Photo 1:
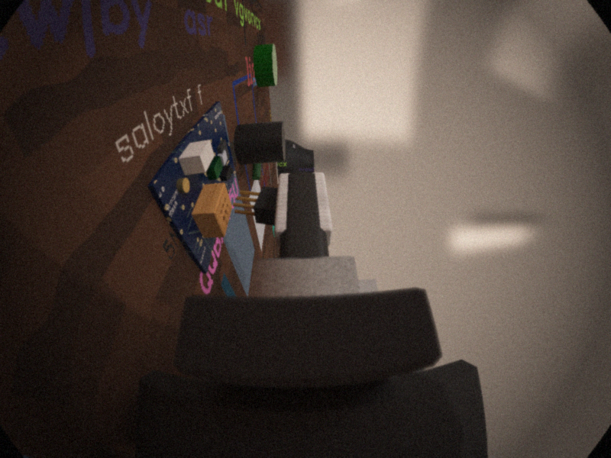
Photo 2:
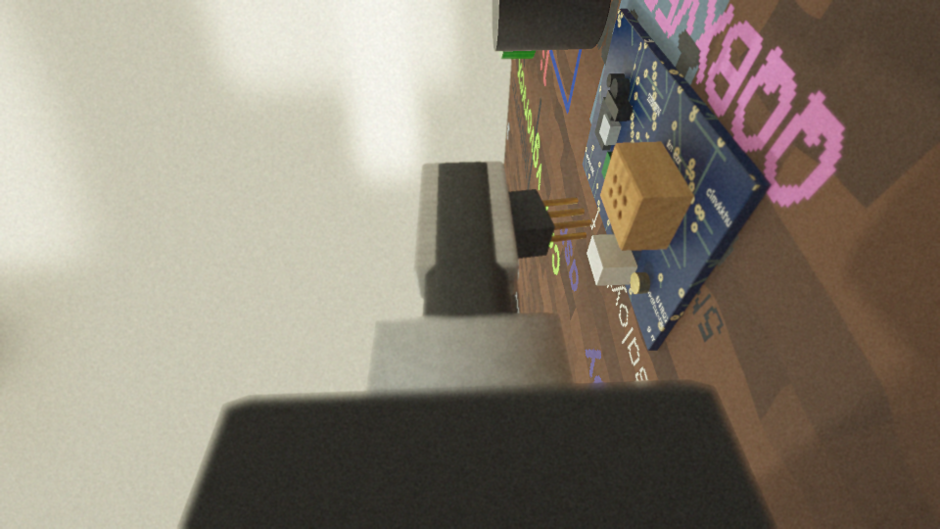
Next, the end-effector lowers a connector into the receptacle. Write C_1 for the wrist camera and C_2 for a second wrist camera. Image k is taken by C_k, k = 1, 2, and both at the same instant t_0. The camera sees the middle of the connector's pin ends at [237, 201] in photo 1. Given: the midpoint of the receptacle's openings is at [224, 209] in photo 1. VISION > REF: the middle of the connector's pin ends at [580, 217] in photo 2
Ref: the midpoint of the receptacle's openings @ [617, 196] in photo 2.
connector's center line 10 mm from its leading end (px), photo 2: [535, 222]
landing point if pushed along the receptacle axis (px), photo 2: [612, 216]
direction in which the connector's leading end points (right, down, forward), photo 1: [-0.99, -0.15, 0.05]
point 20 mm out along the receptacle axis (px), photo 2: [518, 199]
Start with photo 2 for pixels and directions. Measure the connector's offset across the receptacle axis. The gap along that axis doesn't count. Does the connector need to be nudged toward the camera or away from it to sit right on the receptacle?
Toward it
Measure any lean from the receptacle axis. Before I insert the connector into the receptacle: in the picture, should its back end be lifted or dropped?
Lifted
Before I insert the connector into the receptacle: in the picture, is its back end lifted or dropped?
Dropped
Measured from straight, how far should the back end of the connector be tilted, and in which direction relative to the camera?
10°, away from the camera
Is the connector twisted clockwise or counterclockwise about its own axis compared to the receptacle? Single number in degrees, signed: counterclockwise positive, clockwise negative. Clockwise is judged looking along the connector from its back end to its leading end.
0
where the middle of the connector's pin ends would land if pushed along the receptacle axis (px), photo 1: [221, 202]
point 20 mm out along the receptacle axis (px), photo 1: [273, 207]
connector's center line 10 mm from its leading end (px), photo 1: [262, 204]
